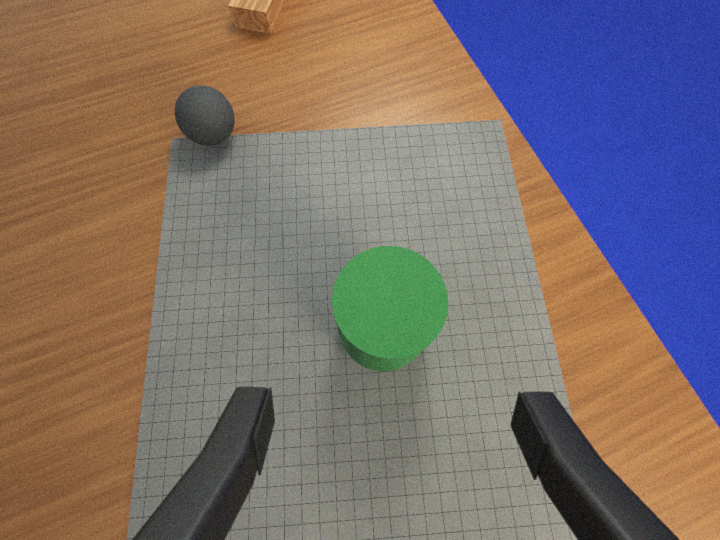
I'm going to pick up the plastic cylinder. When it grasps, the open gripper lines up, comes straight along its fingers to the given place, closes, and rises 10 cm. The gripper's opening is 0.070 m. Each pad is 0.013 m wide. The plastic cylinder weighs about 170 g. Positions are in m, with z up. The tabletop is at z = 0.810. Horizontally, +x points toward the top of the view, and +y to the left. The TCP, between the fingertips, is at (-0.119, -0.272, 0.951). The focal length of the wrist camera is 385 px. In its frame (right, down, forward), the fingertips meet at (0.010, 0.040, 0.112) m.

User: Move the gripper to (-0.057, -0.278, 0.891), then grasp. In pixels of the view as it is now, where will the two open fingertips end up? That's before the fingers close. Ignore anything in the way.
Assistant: (319, 271) and (462, 273)

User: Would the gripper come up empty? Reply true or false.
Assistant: true

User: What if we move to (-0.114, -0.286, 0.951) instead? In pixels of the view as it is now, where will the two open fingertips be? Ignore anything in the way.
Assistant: (321, 386) and (559, 390)

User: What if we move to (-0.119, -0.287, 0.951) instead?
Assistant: (325, 404) and (565, 408)
